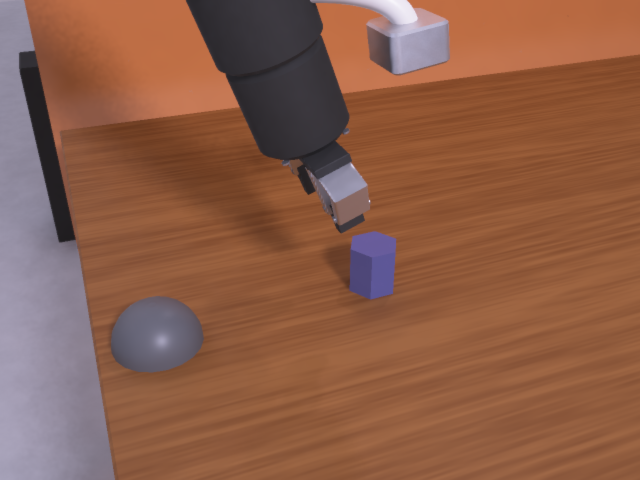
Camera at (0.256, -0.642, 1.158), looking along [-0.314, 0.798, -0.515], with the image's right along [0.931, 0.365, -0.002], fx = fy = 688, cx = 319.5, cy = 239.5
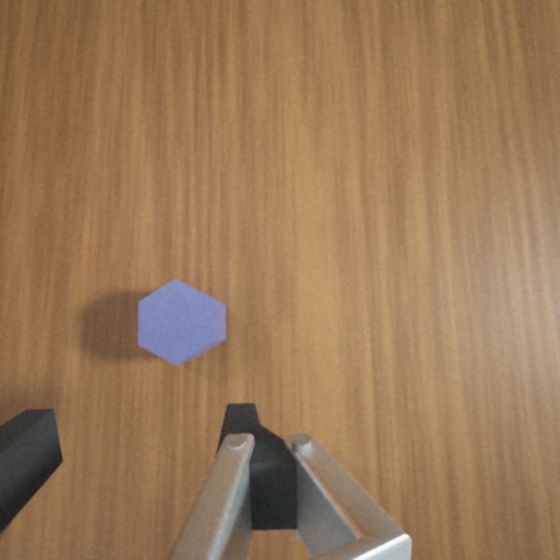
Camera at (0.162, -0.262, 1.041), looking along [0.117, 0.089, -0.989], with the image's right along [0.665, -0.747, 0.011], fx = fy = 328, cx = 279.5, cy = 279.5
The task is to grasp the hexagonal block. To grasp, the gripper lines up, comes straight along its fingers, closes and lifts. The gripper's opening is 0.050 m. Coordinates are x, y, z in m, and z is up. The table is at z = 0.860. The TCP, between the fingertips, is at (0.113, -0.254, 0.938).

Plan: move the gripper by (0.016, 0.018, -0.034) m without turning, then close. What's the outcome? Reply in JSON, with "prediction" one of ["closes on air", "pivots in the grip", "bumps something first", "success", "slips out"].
{"prediction": "closes on air"}
